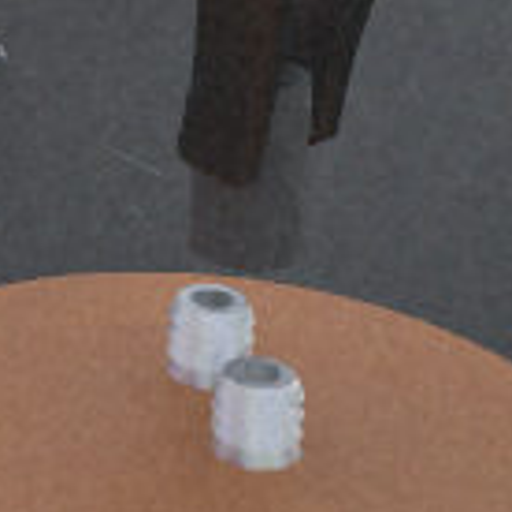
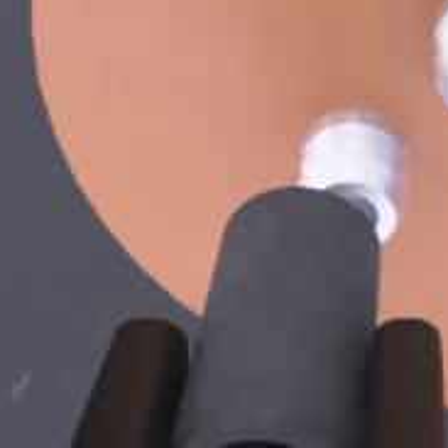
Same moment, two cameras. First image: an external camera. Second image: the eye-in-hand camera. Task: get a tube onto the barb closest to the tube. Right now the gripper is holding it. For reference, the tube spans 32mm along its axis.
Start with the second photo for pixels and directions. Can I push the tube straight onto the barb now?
Not yet. Move the tube 6 mm right and 2 mm farther from the camera. Then guide it straight on.

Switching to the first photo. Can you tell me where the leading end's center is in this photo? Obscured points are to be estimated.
(244, 249)

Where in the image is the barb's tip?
(212, 298)

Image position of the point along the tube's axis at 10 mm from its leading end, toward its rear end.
(247, 194)

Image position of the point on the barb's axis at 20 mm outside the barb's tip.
(217, 189)

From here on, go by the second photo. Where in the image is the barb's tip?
(350, 217)

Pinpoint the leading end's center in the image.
(301, 247)

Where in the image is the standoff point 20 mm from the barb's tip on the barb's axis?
(341, 343)

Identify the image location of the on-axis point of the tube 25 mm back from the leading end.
(273, 432)

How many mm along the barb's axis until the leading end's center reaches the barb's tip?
8 mm

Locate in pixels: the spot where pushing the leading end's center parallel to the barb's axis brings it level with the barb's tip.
(307, 202)

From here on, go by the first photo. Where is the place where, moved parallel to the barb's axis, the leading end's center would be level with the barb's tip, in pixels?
(241, 292)
